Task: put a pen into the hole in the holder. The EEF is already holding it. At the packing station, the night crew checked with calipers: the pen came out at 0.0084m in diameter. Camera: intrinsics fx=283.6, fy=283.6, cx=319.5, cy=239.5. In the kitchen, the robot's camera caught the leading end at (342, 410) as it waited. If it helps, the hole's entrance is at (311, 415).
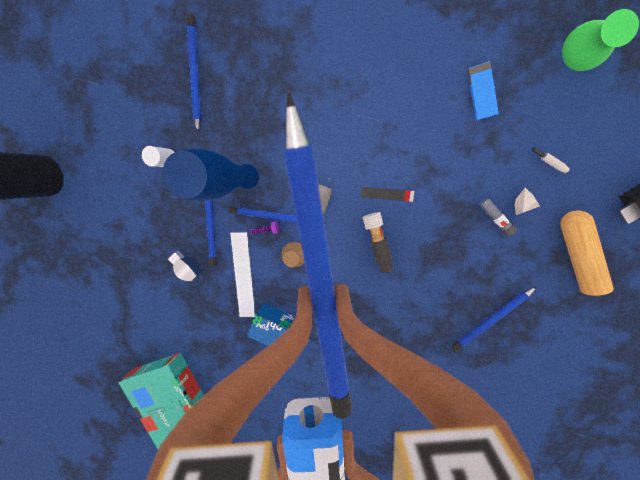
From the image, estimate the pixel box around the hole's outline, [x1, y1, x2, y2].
[298, 405, 323, 427]

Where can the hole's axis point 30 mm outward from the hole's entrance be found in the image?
(305, 359)

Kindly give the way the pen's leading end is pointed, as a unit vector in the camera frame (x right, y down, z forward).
[0.15, 0.93, 0.35]

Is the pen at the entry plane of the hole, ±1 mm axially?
Yes

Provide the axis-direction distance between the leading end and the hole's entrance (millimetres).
0.9

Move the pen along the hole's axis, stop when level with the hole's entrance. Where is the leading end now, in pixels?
(342, 412)

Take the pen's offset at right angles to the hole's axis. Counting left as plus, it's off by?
-13.1 mm

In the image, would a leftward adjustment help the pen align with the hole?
Yes

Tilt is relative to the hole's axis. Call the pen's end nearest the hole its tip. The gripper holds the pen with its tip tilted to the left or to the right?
The tip is tilted to the right.

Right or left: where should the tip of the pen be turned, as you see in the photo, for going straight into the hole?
left

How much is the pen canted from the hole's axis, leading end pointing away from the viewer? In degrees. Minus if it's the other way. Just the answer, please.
0

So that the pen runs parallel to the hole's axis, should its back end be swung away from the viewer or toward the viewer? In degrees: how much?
0°
